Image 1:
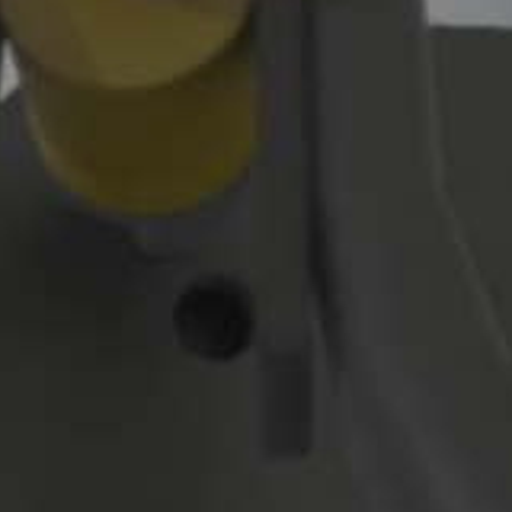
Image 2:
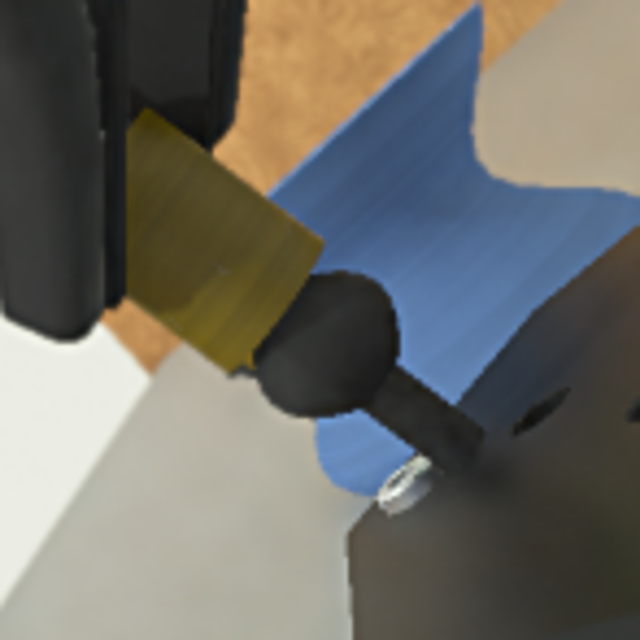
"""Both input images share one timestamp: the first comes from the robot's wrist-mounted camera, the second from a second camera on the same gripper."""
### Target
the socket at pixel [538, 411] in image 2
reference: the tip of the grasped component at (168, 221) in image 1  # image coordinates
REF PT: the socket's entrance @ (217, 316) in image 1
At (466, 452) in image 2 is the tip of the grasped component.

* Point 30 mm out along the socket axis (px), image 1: (320, 182)
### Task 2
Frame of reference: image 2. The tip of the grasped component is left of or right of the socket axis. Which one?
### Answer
Left
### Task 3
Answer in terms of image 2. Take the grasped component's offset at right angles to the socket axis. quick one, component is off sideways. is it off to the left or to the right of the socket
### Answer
to the left
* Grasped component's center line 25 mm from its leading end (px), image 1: (138, 48)
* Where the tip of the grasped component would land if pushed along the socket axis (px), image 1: (166, 223)
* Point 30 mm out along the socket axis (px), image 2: (268, 92)
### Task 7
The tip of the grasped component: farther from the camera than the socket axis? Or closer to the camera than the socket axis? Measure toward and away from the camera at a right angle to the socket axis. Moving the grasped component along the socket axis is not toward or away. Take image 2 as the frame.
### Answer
Farther
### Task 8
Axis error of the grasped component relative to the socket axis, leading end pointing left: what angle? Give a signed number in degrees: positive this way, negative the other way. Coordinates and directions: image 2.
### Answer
-11.5
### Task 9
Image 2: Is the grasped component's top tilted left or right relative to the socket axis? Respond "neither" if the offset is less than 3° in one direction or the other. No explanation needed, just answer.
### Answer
Left
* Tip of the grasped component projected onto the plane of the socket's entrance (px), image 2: (471, 457)
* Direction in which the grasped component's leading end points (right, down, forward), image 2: [0.81, 0.57, 0.15]
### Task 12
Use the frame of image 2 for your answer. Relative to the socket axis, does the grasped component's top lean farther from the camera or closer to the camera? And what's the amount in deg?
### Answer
Closer, 3.4°
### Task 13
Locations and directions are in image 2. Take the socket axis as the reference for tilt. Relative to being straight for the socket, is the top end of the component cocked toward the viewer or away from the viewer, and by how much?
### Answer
Toward the viewer, 3.4°
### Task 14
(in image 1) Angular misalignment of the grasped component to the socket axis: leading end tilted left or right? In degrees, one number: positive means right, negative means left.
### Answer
10.8
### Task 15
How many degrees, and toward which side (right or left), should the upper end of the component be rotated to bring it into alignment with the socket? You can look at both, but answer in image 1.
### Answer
10.8° to the right
